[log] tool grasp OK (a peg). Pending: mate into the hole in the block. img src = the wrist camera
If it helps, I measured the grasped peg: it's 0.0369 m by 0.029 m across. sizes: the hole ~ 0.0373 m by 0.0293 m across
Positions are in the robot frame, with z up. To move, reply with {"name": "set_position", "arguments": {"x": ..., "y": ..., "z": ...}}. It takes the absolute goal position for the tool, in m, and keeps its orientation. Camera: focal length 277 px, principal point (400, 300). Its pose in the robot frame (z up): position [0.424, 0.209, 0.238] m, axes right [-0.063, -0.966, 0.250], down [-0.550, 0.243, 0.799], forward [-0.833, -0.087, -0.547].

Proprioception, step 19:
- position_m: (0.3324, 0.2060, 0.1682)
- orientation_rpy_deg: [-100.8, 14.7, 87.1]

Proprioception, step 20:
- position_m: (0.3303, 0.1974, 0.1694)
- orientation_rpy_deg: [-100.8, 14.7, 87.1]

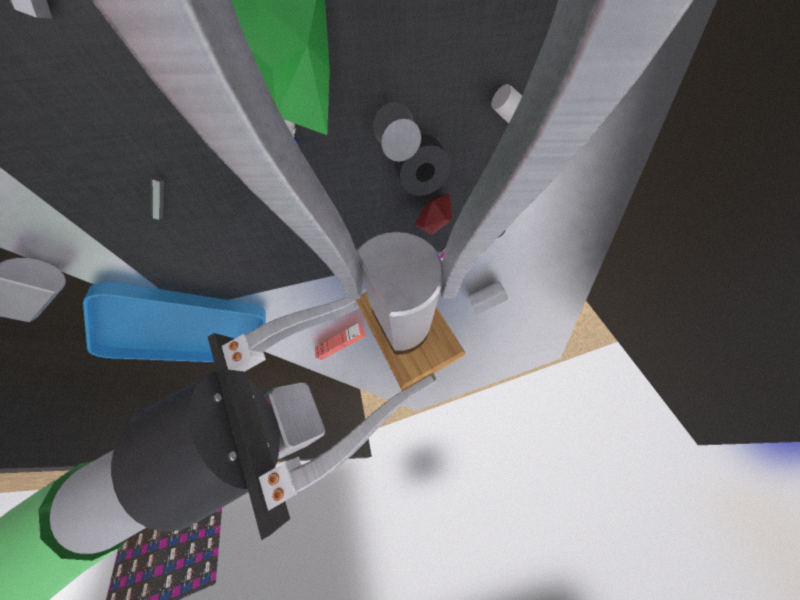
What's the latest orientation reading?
[-100.8, 14.7, 87.1]
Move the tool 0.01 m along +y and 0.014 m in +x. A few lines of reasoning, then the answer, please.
Now at (0.3303, 0.1974, 0.1694)
Move by (0.0140, 0.0100, 0.0000)
x: 0.3303 + 0.0140 = 0.3443
y: 0.1974 + 0.0100 = 0.2074
z: 0.1694 + 0.0000 = 0.1694
=> {"name": "set_position", "arguments": {"x": 0.3443, "y": 0.2074, "z": 0.1694}}
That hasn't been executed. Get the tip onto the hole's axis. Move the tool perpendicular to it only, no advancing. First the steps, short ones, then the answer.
Now at (0.3303, 0.1974, 0.1694)
Move by (0.0000, 0.0002, 0.0000)
x: 0.3303 + 0.0000 = 0.3303
y: 0.1974 + 0.0002 = 0.1976
z: 0.1694 + 0.0000 = 0.1694
=> {"name": "set_position", "arguments": {"x": 0.3303, "y": 0.1976, "z": 0.1694}}
